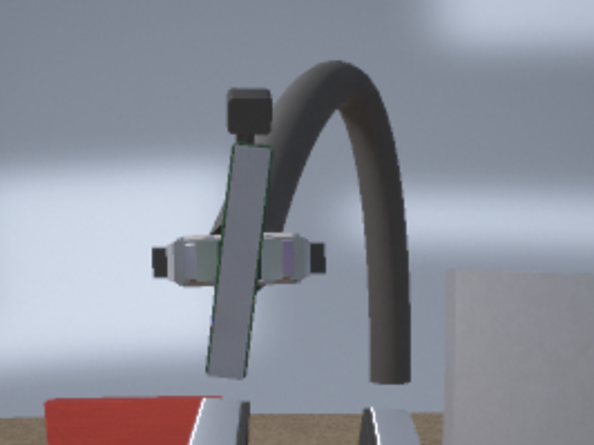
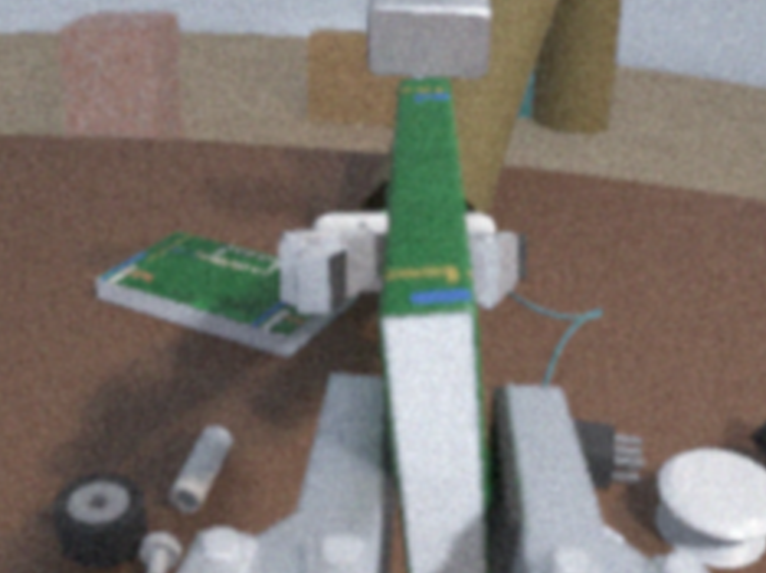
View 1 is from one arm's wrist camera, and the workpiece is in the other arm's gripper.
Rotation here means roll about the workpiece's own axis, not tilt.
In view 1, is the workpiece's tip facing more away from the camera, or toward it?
toward
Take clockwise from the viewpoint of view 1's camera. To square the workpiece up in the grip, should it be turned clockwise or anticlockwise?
anticlockwise
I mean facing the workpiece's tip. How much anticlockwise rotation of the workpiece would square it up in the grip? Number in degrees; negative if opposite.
8.5
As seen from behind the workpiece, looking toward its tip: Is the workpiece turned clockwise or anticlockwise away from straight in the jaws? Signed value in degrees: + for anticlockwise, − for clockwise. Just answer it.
8.5
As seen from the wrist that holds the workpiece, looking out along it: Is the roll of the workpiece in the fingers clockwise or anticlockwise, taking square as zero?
anticlockwise
